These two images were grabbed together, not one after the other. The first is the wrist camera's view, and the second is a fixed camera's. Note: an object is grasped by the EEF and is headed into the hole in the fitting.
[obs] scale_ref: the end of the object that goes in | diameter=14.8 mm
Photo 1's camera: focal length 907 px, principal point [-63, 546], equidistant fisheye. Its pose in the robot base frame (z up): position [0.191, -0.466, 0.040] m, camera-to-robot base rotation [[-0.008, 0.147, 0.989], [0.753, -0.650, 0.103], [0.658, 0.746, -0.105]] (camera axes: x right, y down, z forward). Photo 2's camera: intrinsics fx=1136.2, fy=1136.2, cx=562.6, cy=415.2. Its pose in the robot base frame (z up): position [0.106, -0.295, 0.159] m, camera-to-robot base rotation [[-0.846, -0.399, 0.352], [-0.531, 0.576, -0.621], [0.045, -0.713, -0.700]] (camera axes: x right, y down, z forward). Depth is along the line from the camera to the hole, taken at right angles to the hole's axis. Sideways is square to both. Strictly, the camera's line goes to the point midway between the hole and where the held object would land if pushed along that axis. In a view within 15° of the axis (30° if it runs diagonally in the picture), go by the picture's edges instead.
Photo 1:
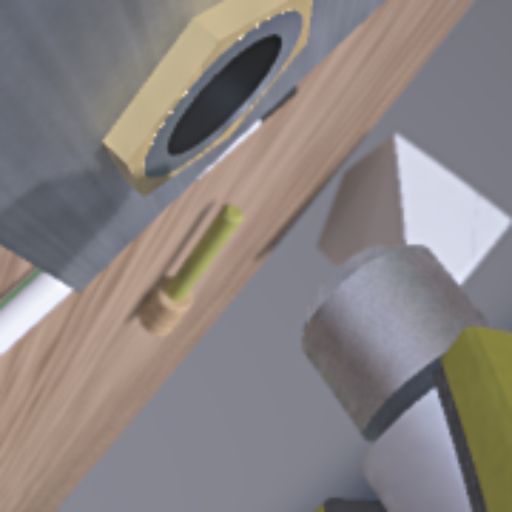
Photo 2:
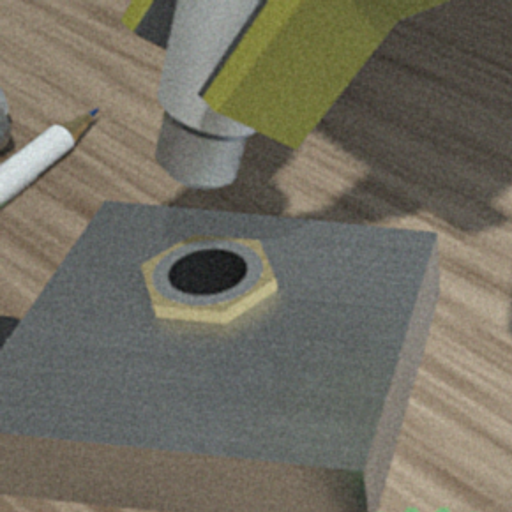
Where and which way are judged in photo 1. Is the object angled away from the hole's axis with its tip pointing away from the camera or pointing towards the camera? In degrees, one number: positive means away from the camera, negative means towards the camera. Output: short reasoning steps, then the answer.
If it were straight, the object would be seen about 90° from end-on
It's seen about 68° from end-on
Its back end leans 90 - 68 = 22° towards the camera, so its tip points away from the camera
=> 22

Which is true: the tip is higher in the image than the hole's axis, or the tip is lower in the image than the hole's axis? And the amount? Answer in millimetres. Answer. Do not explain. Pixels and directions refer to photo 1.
lower, 4.0 mm
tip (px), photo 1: [353, 284]
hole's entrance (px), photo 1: [225, 96]
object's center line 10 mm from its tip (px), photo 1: [421, 372]
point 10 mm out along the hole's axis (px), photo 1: [306, 172]
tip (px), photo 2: [193, 173]
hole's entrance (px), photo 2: [208, 271]
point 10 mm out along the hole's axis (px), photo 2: [198, 229]
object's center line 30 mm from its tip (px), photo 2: [230, 26]
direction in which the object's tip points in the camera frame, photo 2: [-0.40, 0.72, 0.57]
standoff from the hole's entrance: 19.9 mm
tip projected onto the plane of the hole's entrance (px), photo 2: [211, 259]
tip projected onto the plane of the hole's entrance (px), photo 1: [195, 126]
